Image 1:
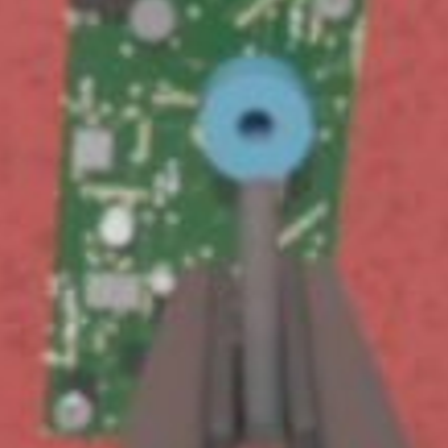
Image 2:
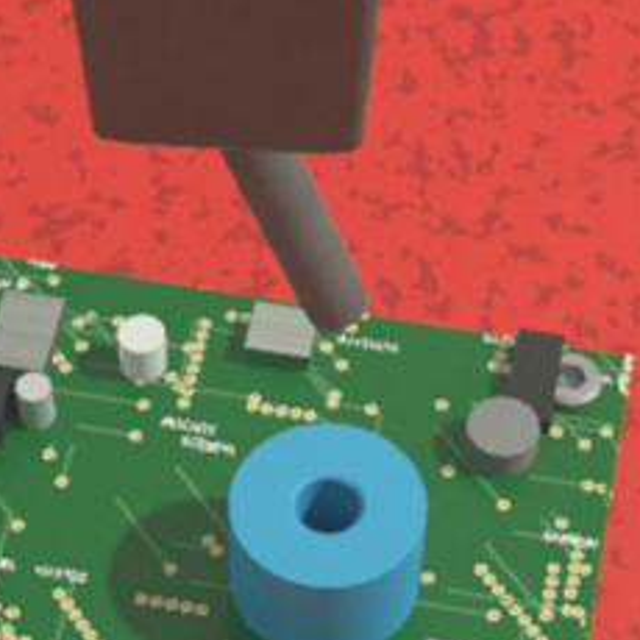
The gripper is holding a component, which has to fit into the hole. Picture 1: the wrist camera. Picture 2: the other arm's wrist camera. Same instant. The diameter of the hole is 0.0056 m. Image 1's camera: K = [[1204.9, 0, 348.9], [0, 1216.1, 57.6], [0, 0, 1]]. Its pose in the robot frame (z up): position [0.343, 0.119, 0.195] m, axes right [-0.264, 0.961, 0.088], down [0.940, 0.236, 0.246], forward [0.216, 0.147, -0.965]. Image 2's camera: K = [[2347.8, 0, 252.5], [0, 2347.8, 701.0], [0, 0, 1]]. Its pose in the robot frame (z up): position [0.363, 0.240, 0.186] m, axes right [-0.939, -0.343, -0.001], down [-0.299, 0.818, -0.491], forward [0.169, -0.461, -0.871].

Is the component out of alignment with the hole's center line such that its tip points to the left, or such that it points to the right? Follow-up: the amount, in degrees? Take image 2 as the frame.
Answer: right, 21 degrees

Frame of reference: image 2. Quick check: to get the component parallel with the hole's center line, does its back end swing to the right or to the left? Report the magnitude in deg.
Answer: right, 21 degrees

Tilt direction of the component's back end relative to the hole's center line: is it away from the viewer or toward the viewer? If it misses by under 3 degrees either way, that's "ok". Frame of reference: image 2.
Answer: ok
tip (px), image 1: (258, 189)
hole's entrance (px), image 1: (255, 128)
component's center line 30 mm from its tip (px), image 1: (260, 375)
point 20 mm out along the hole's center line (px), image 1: (257, 174)
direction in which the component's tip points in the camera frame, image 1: [-0.07, -0.57, 0.82]
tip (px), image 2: (337, 306)
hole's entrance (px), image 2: (327, 503)
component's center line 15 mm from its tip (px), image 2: (268, 168)
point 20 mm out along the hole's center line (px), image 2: (335, 355)
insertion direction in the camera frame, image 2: [0.00, 0.49, 0.87]
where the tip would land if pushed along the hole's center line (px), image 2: (328, 503)
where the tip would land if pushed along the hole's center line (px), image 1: (255, 127)

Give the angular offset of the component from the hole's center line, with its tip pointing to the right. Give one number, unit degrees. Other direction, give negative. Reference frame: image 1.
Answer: 1
